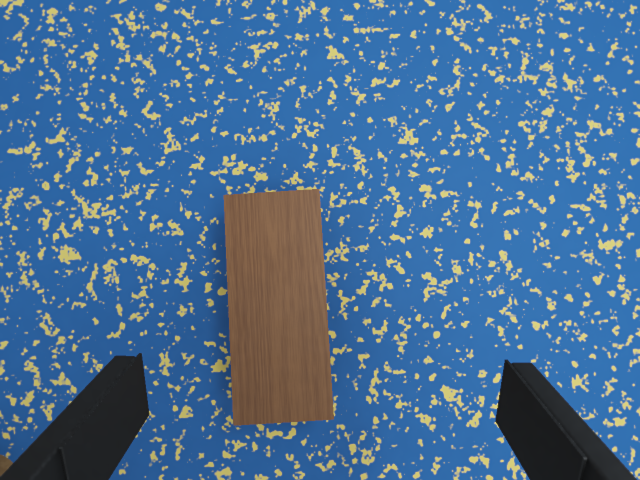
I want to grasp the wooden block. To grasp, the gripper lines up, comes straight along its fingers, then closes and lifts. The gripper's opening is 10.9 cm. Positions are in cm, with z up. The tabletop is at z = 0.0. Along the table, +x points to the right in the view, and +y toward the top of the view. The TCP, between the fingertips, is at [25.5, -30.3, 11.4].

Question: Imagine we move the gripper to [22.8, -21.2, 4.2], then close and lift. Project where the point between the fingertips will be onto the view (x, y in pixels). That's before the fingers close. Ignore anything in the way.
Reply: [270, 164]

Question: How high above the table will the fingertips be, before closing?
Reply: 4.2 cm

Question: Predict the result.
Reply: The fingers miss it, and close on air.
